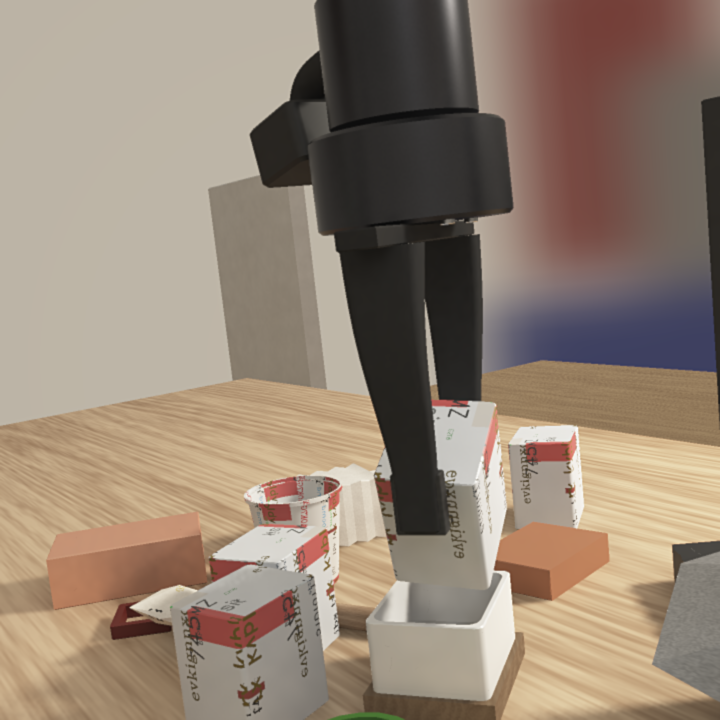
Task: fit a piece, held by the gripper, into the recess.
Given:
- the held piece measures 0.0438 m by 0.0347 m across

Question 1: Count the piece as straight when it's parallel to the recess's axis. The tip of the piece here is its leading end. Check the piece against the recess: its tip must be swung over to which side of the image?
Left
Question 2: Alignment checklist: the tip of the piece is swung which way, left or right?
right
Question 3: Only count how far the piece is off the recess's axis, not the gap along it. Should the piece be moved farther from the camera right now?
Yes
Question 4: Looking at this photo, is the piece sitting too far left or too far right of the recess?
It's sitting too far right.
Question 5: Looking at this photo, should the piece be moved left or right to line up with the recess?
It should be moved left.
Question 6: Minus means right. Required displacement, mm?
6.5 mm
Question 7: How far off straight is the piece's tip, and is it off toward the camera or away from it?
26°, away from the camera
